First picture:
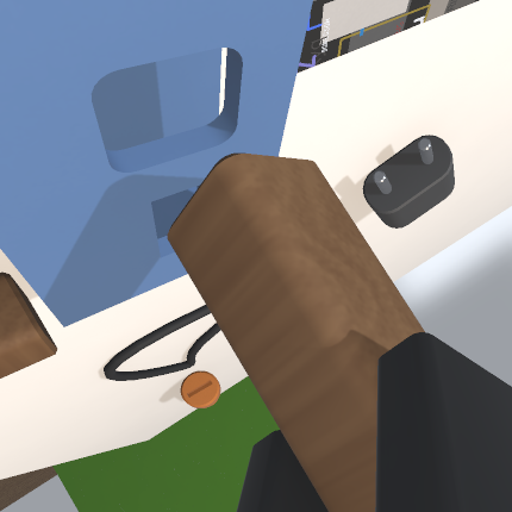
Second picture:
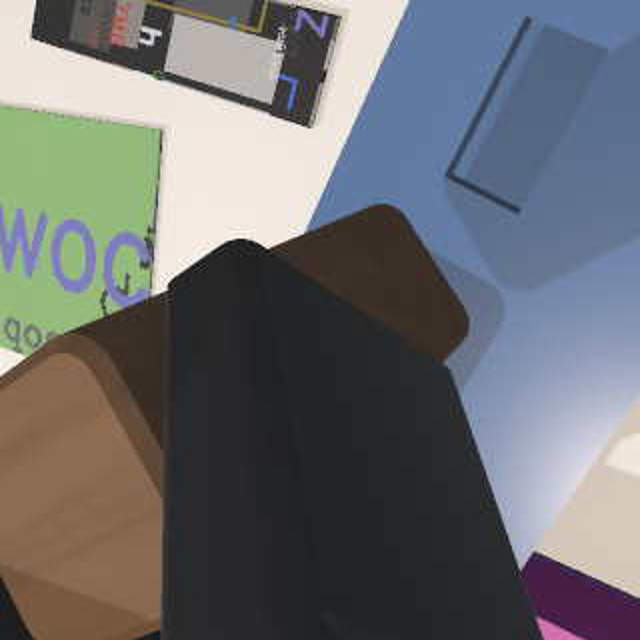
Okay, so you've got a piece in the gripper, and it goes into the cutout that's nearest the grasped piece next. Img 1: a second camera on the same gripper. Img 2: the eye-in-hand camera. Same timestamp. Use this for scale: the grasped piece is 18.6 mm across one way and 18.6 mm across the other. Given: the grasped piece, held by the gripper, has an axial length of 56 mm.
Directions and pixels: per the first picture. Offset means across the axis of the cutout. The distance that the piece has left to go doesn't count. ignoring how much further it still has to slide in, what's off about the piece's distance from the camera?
it's too far

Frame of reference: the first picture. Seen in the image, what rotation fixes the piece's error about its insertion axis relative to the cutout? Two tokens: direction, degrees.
anticlockwise 30.4

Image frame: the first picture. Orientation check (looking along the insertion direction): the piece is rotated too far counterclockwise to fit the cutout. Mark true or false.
False

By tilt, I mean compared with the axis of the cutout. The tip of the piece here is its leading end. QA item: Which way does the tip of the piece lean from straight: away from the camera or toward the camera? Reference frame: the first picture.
The tip leans 1.6° away from the camera.

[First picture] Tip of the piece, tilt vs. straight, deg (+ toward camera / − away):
-1.6°

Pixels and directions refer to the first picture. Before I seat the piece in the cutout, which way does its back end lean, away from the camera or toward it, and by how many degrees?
Toward the camera, by 1.6 degrees.

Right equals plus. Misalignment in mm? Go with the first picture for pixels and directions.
1.6 mm
